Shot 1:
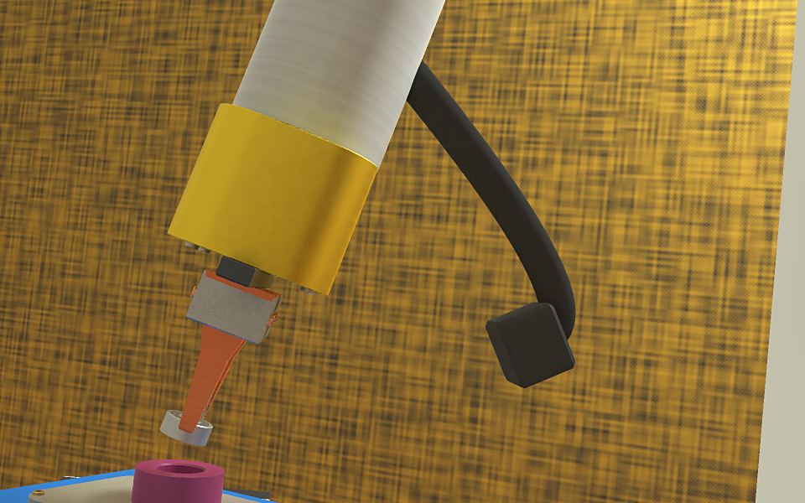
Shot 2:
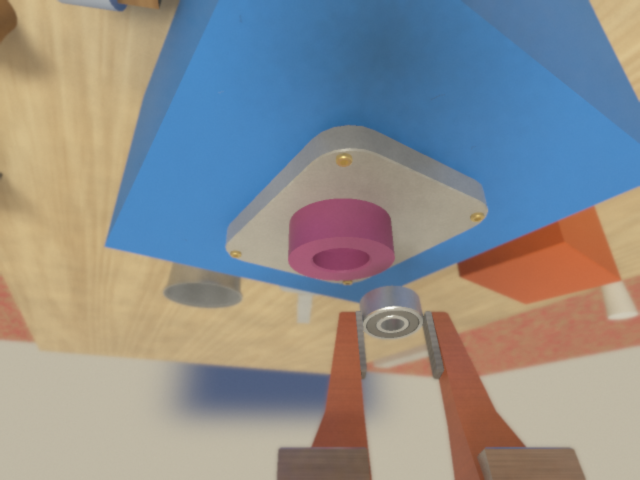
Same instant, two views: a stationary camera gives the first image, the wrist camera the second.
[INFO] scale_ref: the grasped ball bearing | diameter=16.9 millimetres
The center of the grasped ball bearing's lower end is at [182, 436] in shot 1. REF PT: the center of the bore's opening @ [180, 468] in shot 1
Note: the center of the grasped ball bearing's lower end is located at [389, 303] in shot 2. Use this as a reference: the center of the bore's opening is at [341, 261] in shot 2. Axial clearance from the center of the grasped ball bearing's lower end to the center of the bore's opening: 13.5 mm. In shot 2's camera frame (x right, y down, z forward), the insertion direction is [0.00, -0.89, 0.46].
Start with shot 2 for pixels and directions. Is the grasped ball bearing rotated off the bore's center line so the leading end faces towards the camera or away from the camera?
Away

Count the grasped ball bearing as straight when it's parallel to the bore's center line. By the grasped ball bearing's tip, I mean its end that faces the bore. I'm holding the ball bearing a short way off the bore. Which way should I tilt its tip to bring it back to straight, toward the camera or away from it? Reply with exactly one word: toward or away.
toward
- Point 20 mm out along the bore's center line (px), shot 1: [186, 413]
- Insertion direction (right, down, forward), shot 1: [-0.10, 0.99, -0.05]
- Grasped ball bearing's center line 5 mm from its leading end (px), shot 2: [391, 318]
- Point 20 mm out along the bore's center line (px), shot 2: [343, 327]
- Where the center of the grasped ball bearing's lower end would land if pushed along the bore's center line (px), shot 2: [385, 259]
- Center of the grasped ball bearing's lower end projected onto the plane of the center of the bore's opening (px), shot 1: [178, 475]
